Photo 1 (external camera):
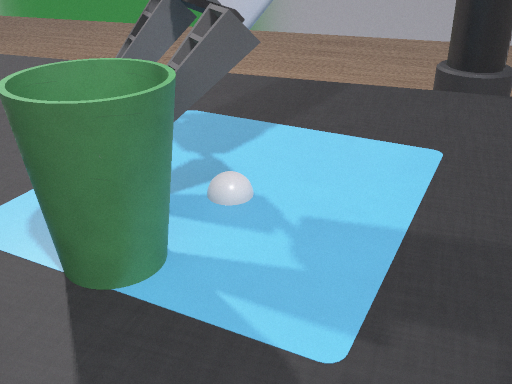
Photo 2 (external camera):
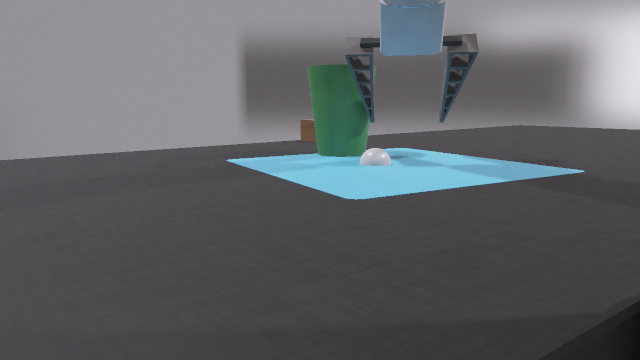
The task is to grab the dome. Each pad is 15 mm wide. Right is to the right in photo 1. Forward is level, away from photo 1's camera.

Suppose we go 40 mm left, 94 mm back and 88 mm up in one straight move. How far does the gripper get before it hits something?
About 3 mm
